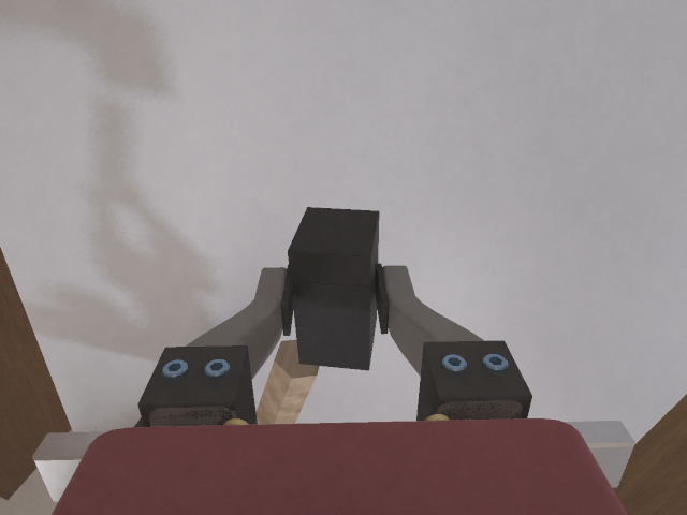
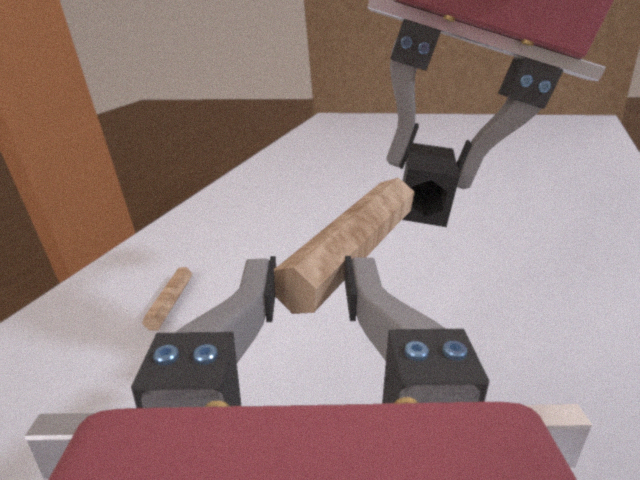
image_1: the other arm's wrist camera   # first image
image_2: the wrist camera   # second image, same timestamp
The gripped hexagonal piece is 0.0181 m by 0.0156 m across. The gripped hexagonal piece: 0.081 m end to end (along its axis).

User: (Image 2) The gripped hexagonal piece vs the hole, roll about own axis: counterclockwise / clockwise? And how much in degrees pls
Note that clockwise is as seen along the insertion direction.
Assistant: 1° counterclockwise

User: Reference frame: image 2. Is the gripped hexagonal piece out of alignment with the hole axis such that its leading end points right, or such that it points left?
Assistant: right

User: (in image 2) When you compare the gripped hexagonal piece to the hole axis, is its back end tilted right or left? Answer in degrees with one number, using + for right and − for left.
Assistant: -19

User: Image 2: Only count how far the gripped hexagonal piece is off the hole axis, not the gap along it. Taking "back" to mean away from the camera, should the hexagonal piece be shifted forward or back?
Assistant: back

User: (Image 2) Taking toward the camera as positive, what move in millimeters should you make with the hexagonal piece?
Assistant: -4.3 mm

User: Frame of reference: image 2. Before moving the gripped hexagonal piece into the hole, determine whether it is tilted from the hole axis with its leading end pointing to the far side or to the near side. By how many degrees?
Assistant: 1° to the near side

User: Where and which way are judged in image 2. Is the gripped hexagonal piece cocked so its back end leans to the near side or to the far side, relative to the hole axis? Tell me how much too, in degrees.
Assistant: 1° to the far side

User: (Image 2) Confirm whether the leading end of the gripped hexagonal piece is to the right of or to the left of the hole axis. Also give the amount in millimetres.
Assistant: 14.1 mm left
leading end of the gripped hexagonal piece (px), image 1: (298, 357)
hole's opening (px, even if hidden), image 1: (340, 339)
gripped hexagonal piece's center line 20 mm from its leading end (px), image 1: (286, 389)
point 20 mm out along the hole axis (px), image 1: (341, 379)
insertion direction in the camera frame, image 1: [-0.02, -0.83, -0.56]
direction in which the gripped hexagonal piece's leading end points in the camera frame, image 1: [0.30, -0.72, -0.62]
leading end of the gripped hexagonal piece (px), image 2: (395, 196)
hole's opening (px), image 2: (427, 198)
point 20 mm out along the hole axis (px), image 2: (428, 217)
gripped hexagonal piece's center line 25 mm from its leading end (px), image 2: (371, 218)
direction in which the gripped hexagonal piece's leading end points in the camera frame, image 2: [0.51, -0.43, 0.74]
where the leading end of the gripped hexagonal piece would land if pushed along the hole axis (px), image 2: (396, 189)
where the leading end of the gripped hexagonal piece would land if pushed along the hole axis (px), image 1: (296, 340)

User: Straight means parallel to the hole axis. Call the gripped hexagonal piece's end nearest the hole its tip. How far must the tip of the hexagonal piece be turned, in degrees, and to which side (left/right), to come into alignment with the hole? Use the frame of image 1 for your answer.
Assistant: 18 degrees, left

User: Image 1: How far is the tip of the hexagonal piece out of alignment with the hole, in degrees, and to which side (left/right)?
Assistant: 18 degrees, right
